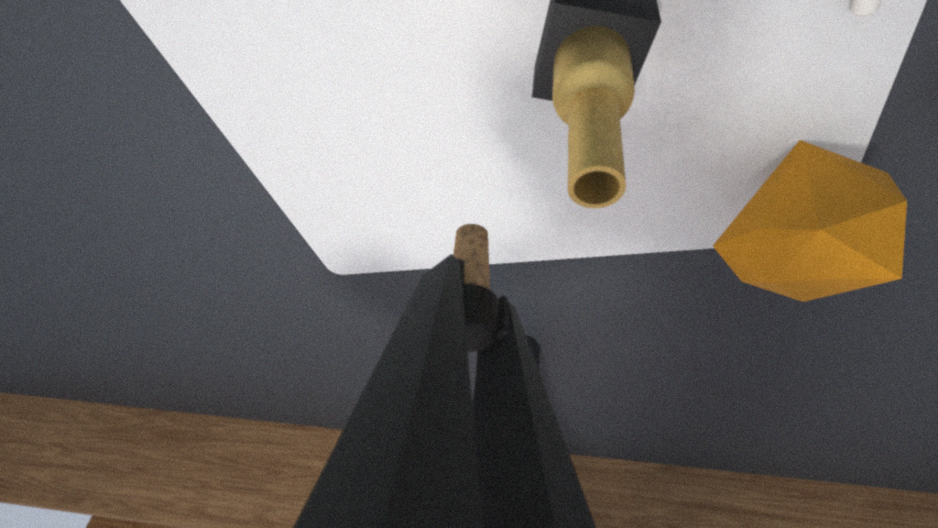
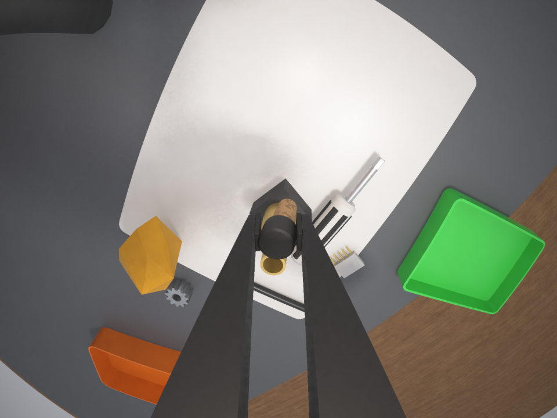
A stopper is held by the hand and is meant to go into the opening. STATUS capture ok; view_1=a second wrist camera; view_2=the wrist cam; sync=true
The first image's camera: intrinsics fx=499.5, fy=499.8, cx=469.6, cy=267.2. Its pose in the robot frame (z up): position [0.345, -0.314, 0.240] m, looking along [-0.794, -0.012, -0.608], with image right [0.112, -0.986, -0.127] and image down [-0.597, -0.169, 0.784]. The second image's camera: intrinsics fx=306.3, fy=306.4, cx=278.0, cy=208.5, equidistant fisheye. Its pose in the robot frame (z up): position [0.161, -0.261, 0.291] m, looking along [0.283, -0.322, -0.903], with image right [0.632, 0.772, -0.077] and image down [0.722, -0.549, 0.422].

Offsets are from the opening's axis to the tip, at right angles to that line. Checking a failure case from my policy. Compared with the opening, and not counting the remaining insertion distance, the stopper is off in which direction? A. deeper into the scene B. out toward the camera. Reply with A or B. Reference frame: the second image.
B
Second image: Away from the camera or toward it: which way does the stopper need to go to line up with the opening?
away
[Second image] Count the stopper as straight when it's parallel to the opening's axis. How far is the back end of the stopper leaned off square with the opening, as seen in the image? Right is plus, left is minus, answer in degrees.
-5°
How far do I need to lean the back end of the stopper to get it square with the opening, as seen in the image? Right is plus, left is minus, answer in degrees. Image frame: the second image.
5°
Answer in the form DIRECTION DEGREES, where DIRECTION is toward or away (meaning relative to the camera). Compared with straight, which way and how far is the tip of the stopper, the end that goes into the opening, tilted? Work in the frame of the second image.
toward 3
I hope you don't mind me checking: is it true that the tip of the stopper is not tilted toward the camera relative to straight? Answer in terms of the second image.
No
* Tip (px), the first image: (472, 234)
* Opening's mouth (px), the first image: (596, 188)
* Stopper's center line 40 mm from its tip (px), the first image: (467, 337)
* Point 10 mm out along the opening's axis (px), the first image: (597, 211)
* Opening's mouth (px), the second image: (273, 265)
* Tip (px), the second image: (287, 207)
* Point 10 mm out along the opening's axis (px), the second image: (271, 274)
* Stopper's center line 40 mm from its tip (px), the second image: (275, 244)
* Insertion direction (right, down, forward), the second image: [0.08, -0.42, 0.90]
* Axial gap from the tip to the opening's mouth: 2.2 mm
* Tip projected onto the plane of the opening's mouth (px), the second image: (287, 205)
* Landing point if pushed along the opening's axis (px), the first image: (472, 229)
